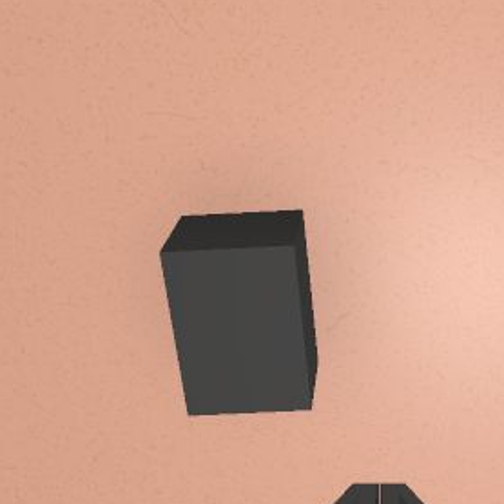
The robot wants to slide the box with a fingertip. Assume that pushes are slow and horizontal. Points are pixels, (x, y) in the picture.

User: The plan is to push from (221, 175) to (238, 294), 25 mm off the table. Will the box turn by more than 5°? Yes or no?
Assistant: No
